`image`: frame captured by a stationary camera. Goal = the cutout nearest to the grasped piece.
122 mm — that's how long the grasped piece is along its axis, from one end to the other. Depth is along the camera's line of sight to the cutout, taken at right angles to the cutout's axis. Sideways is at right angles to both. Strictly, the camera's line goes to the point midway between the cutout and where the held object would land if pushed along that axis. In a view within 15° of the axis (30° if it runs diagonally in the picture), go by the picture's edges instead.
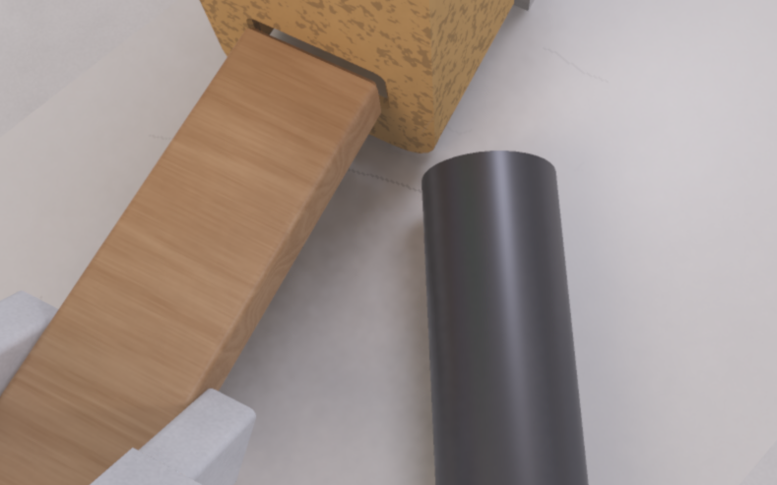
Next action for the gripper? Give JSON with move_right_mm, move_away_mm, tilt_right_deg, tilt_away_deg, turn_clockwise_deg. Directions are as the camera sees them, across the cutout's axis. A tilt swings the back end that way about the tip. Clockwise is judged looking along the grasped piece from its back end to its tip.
{"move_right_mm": 0.1, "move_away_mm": 0.1, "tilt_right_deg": 0, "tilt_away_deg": 0, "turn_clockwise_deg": 0}

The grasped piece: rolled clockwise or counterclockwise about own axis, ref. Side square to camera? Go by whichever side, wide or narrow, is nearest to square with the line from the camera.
counterclockwise
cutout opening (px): (319, 64)
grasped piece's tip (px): (316, 68)
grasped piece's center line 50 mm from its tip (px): (213, 232)
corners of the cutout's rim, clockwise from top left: (247, 18), (382, 78), (387, 109), (261, 52)
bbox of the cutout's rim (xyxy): [247, 18, 387, 109]
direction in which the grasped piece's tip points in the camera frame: [0.44, -0.84, 0.31]
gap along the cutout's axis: 1.1 mm
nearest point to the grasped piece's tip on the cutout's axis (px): (316, 68)
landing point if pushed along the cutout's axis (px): (318, 64)
